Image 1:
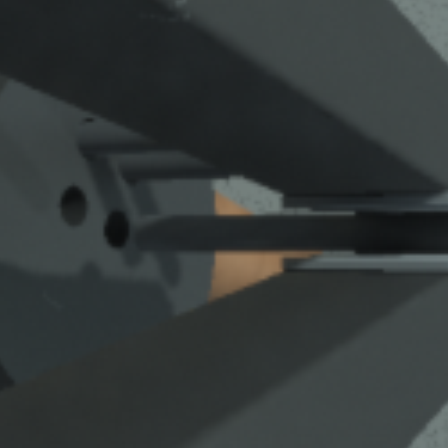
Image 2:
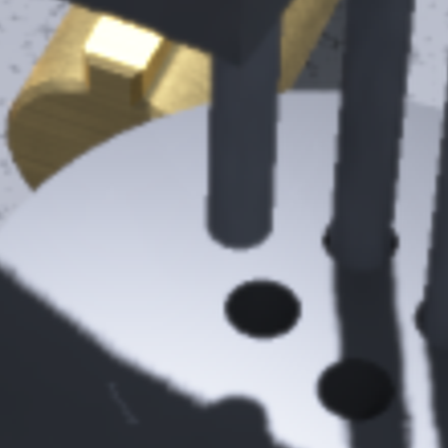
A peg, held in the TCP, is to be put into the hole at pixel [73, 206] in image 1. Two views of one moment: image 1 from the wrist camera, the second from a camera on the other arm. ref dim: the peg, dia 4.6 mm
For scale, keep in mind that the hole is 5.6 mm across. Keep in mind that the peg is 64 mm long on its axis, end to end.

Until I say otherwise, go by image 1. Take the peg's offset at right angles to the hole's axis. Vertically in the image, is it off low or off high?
Low
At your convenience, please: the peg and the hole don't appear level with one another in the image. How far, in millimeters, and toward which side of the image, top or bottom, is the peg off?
Toward the bottom, 4 mm
